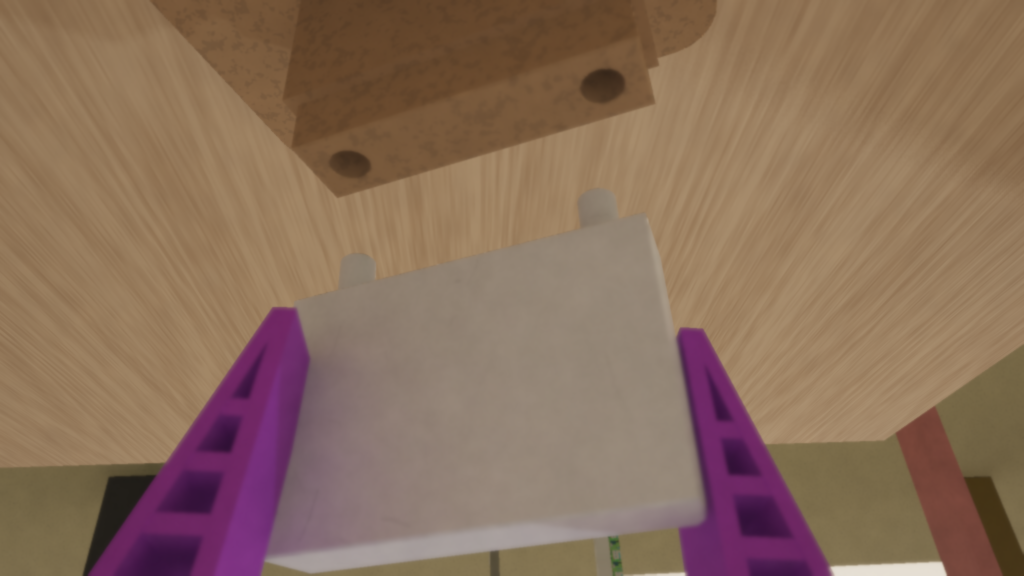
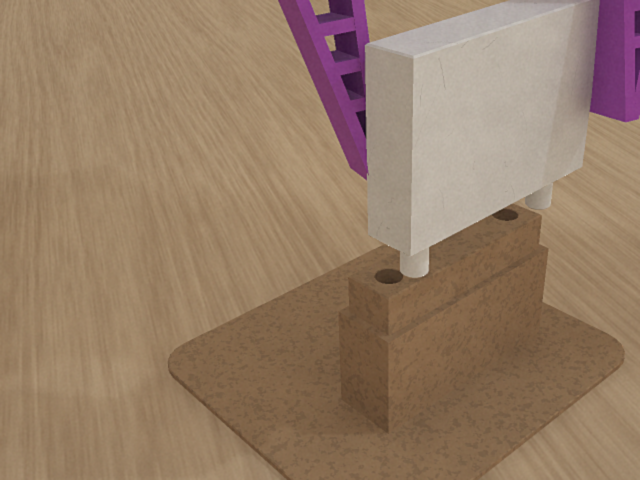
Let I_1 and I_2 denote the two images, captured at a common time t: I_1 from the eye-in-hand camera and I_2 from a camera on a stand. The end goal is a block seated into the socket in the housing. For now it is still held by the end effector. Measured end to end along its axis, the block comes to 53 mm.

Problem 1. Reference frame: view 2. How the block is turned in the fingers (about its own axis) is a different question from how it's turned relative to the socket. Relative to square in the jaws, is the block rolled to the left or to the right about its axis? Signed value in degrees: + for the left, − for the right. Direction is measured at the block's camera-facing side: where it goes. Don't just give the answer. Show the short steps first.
Across its leading end, its midline runs from (469, 232) to (489, 241)
Square in the fingers, that would run from (473, 230) to (485, 242)
So it's rolled about 23° to the right
Answer: -23
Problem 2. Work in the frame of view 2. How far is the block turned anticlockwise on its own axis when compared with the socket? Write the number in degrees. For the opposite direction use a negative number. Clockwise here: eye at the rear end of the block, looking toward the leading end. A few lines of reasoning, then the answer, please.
Across its leading end, its midline runs from (469, 232) to (489, 241)
Matched to the socket, that would run from (469, 232) to (489, 241)
So it's rolled about 0°
Answer: 0
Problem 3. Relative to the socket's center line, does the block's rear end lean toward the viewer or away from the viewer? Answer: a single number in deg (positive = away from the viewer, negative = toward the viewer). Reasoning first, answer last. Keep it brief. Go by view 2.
If it were straight, the block would be seen about 60° from end-on
It's seen about 60° from end-on
Its rear end leans 60 - 60 = 0°
Answer: 0
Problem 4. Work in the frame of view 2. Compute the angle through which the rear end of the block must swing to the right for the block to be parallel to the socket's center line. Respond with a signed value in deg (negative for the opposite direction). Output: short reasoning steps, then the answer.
Leading end at (479, 236)
50 mm back along its center line: (492, 32)
If it were straight, that would be at (493, 32)
The difference has a component of 0.5 px to the left
At about 4.8 px/mm, that's 0.5 / 4.8 = 0.1 mm
Its rear end leans asin(0.1 / 50) = 0° that way
Answer: 0
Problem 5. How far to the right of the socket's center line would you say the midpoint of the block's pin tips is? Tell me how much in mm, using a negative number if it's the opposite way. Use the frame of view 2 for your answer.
7.2
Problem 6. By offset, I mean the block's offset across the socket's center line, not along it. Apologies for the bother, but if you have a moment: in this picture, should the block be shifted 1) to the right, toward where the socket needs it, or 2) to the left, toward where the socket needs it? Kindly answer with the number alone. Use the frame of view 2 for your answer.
2
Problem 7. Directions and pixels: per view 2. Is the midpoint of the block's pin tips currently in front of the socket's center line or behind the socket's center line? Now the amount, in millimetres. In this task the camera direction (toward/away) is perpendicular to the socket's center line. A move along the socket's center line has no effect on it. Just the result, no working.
13.4 mm in front
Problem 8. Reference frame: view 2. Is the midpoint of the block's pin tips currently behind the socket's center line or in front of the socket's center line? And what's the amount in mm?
13.4 mm in front
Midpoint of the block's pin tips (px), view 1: (471, 231)
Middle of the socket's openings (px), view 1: (469, 128)
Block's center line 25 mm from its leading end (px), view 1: (473, 356)
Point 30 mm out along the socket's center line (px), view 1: (472, 278)
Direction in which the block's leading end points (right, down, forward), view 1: [-0.04, -0.85, 0.53]
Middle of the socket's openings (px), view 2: (450, 243)
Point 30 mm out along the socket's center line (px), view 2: (455, 138)
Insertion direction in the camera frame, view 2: [0.04, 0.87, 0.50]
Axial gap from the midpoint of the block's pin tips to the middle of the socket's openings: 10.1 mm
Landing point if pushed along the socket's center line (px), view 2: (477, 271)
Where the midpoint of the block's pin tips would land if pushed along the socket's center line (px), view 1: (470, 187)
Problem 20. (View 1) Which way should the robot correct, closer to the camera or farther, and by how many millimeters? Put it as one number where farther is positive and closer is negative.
-15.2 mm
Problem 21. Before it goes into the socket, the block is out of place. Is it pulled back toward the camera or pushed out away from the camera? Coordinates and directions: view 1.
Pushed out
